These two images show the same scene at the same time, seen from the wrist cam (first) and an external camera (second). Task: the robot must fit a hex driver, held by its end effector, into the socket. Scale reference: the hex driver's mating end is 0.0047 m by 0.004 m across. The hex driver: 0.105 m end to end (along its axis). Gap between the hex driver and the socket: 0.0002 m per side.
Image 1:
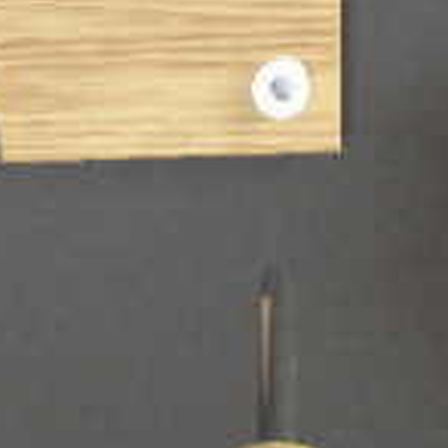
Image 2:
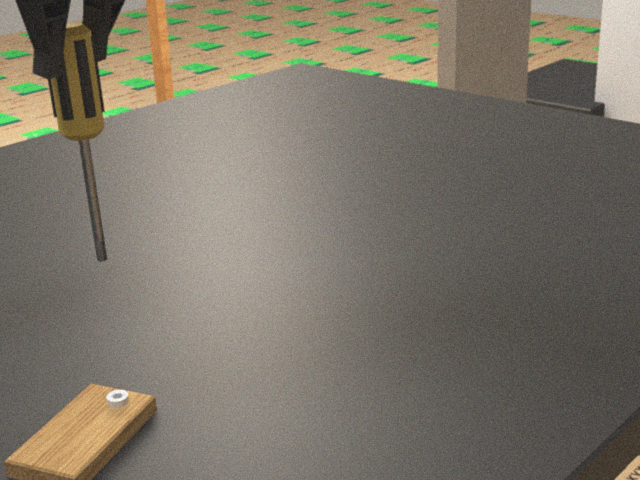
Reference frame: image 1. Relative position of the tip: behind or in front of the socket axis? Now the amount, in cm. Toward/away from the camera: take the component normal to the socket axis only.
0.3 cm behind
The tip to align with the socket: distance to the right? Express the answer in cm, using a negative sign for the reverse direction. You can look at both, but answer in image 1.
0.0
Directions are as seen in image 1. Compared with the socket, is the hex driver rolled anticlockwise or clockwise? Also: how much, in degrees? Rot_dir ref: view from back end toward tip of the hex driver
Unclear from this view: somewhere between 18° clockwise and 11° anticlockwise. I'd look again from closer, or from another side.
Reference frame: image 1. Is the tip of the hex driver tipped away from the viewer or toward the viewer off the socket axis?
Away
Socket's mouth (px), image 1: (280, 90)
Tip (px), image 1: (276, 278)
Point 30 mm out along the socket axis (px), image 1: (278, 150)
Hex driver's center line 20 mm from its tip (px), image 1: (276, 342)
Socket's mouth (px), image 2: (117, 395)
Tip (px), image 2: (102, 260)
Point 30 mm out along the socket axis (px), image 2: (109, 341)
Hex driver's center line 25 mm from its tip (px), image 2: (94, 208)
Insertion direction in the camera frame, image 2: [0.03, 0.91, 0.40]
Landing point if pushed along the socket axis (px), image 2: (121, 396)
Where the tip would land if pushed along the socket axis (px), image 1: (280, 104)
